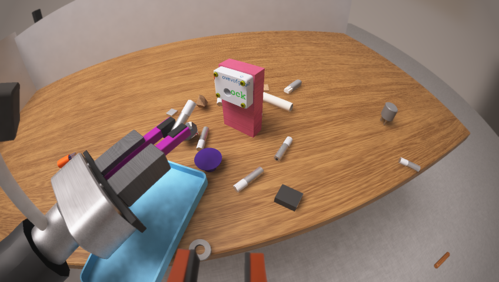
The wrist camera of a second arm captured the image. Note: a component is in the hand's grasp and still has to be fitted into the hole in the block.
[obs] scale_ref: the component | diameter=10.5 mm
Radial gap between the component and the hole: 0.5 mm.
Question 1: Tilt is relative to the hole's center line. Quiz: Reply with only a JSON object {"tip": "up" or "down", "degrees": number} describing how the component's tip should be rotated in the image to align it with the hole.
{"tip": "down", "degrees": 23.6}
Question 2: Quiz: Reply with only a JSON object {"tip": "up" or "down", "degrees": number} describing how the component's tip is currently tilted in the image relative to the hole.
{"tip": "up", "degrees": 23.6}
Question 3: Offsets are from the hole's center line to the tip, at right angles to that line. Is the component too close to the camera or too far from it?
Too close
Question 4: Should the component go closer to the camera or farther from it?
Farther
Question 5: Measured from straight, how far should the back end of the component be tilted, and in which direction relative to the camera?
18.9°, toward the camera
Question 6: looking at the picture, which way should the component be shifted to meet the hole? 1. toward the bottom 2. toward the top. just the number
1
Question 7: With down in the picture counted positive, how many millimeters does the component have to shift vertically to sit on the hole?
14.5 mm
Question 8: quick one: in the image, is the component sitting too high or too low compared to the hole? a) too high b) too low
a
